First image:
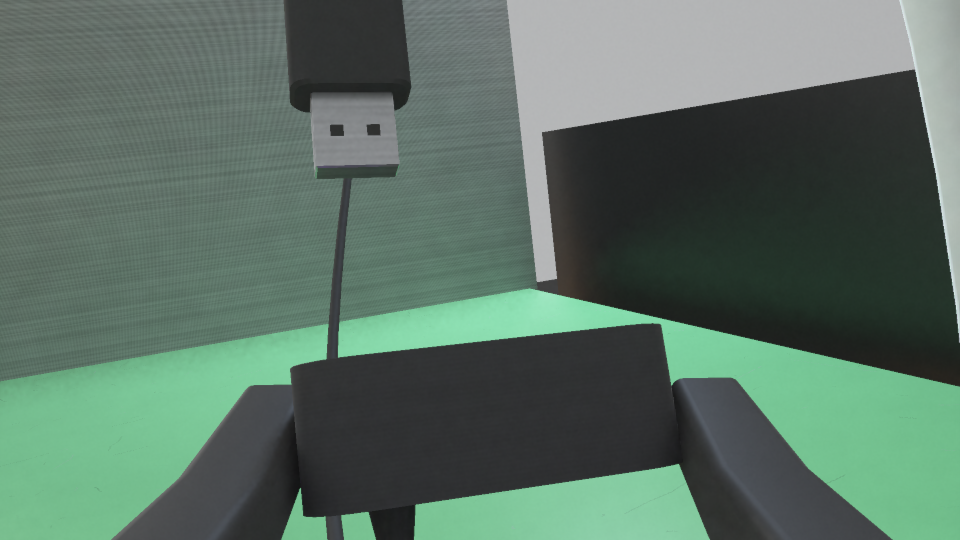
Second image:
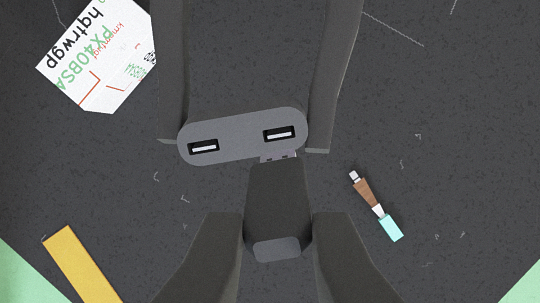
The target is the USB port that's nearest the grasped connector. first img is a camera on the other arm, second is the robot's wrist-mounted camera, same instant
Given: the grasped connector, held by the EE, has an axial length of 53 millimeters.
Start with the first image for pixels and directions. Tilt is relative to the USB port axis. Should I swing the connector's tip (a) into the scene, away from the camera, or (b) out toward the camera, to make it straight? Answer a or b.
a
